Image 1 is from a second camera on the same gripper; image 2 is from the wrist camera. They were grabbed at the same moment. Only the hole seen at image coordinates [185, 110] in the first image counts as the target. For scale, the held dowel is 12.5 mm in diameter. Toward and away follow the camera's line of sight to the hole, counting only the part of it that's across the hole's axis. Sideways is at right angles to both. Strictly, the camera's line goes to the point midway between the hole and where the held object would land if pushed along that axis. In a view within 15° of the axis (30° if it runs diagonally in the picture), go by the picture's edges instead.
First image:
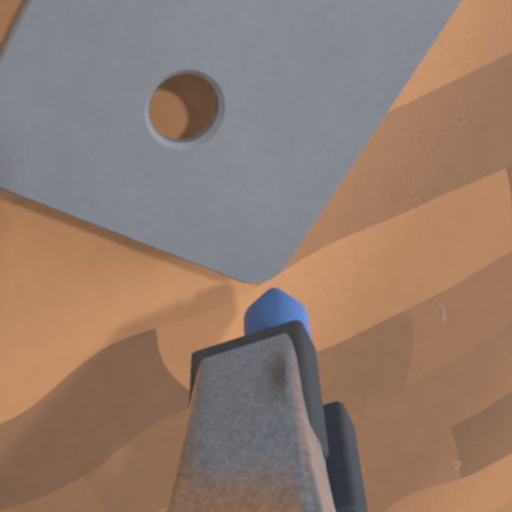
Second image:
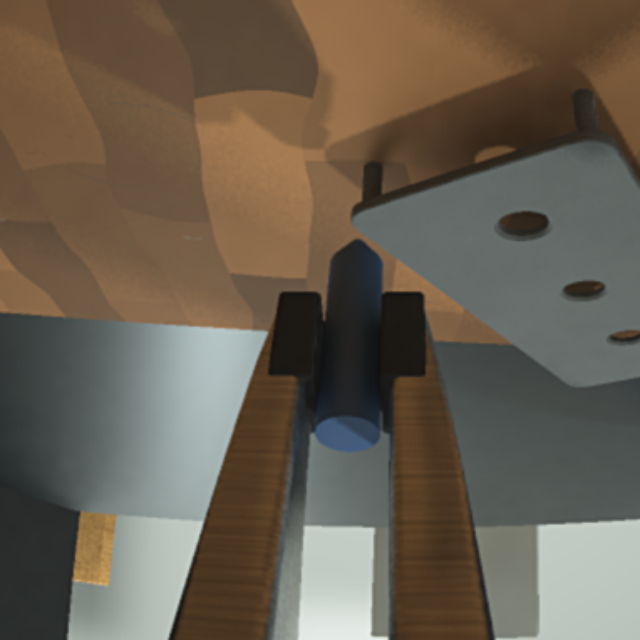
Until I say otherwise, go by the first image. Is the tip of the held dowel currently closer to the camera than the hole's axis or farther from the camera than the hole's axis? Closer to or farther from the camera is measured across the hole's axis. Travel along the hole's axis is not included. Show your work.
The first image: tip at (274, 294), hole at (185, 110)
The second image: tip at (357, 244), hole at (523, 226)
Let g be the gap along the axis, d the offset away from the first image's camera, and s the offset to the right in the first image
s ≈ -6.6 mm
In the first image it looks 39.1 mm out along the axis: 0.43 g + 0.9 d + 0.05 s = 39.1
In the second image it looks 1.7 mm out along the axis: 0.87 g - 0.03 d + 0.5 s = 1.7
Solving: g = 7.1 mm, d = 40.4 mm
Final answer: farther
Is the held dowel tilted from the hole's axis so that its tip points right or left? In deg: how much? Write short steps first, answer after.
Tip at (274, 294)
10 mm back along its center line: (276, 328)
If it were straight, that would be at (292, 322)
The difference has a component of 16.9 px left
At about 5.22 px/mm, that's 16.9 / 5.22 = 3.2 mm
Its back end leans asin(3.2 / 10) = 19° that way, so its tip points right
Final answer: 19 degrees right
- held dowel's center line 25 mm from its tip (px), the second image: (353, 321)
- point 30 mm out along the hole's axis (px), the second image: (530, 339)
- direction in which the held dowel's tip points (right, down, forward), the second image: [0.00, -0.70, 0.71]
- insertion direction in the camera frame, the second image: [0.03, -0.90, 0.44]
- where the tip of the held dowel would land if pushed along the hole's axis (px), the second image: (359, 219)
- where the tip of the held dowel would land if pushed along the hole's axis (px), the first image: (261, 276)
